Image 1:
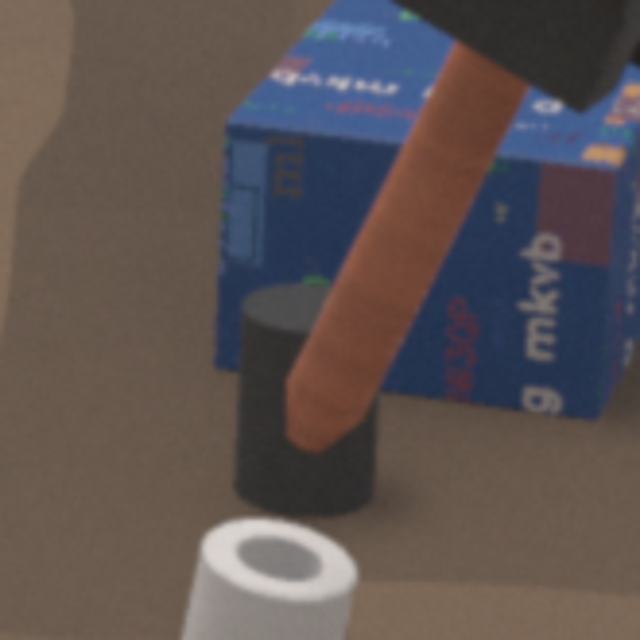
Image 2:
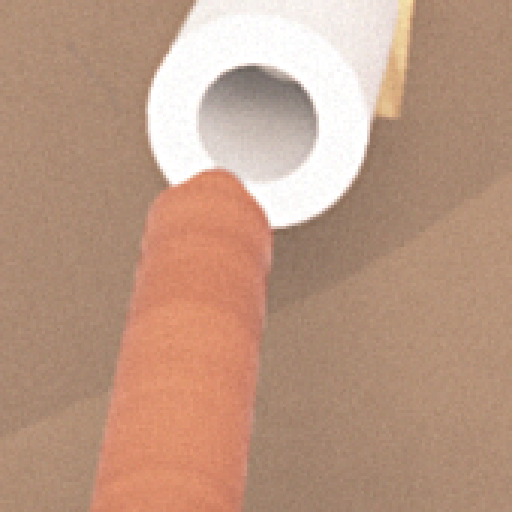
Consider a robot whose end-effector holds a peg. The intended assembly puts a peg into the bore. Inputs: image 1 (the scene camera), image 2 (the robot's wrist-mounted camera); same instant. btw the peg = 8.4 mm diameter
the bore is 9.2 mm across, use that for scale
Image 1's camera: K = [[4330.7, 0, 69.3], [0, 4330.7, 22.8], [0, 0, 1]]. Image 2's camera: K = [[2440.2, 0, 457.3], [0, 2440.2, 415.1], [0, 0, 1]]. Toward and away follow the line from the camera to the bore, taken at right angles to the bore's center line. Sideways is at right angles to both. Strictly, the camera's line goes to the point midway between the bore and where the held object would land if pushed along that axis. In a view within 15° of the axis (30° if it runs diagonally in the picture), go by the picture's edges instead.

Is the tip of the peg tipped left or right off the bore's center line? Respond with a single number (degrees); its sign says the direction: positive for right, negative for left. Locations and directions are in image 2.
-7
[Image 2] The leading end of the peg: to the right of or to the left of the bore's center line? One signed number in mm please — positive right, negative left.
-1.0
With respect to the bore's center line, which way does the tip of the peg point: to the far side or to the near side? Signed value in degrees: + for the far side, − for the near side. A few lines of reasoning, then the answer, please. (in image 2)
Tip at (215, 192)
30 mm back along its center line: (174, 462)
If it were straight, that would be at (145, 363)
The difference has a component of 87.2 px to the far side
At about 15.74 px/mm, that's 87.2 / 15.74 = 5.5 mm
Its rear end leans asin(5.5 / 30) = 11° that way, so its tip points to the near side
Final answer: -11
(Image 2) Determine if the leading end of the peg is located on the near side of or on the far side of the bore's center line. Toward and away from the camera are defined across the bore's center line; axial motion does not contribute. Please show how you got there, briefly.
Image 2: tip at (215, 192), bore at (257, 125)
Image 1: tip at (305, 438), bore at (280, 557)
Let g be the gap along the axis, d the offset away from image 2's camera, and s the offset to the right in image 2
s ≈ -1.0 mm
In image 2 it looks 5.3 mm out along the axis: 0.32 g + 0.95 d + 0.01 s = 5.3
In image 1 it looks 12.2 mm out along the axis: 0.89 g - 0.3 d + 0.35 s = 12.2
Solving: g = 14.4 mm, d = 0.8 mm
Final answer: far side
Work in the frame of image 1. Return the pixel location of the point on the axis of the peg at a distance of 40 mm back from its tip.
(469, 110)
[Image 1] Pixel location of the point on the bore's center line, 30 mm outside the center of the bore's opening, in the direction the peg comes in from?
(337, 295)
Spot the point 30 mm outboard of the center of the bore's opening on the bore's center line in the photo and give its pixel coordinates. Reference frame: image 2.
(200, 269)
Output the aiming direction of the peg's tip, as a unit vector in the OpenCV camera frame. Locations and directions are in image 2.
[0.00, -0.59, 0.80]
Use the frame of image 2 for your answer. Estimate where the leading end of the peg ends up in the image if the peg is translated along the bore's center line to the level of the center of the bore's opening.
(241, 129)
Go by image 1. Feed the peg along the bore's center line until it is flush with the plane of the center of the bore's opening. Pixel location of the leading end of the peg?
(278, 562)
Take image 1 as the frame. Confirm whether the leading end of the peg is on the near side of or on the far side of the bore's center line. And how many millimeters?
near side, 1.2 mm
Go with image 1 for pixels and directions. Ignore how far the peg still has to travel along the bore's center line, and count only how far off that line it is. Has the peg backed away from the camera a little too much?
No
